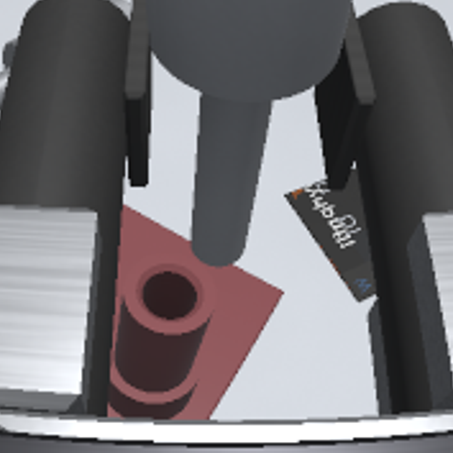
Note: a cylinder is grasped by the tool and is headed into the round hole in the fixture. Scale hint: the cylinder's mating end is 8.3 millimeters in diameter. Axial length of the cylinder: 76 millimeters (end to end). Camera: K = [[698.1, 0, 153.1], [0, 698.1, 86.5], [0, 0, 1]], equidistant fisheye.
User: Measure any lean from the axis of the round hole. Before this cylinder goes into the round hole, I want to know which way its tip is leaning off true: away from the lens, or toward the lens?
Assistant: Away from the lens

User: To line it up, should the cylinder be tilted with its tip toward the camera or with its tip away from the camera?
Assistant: Tilt it 4° with its tip toward the camera.

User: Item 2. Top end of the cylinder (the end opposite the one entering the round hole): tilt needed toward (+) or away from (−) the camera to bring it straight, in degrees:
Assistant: -4°

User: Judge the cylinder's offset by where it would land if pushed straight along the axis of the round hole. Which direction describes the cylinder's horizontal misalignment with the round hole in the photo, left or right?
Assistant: Right

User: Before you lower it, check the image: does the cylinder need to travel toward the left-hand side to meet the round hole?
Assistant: Yes

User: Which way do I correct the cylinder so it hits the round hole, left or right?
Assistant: left

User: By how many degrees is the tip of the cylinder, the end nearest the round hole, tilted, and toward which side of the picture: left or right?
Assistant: 5° to the right

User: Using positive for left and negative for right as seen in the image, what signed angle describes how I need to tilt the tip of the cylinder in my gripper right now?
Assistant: 5°

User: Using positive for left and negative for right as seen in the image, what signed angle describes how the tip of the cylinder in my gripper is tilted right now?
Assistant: -5°

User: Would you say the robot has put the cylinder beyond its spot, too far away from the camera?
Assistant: Yes

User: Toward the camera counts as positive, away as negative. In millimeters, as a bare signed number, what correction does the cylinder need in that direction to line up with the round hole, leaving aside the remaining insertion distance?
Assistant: 6

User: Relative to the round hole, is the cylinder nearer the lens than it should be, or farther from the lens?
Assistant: Farther
